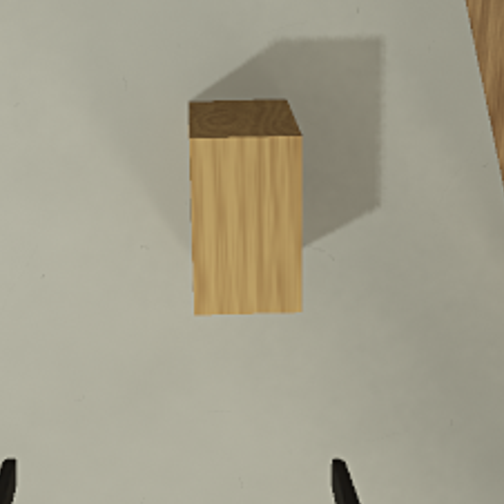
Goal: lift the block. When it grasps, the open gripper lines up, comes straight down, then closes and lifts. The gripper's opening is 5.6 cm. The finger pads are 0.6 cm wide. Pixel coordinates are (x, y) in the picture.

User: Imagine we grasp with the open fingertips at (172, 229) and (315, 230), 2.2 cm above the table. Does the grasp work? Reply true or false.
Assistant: true
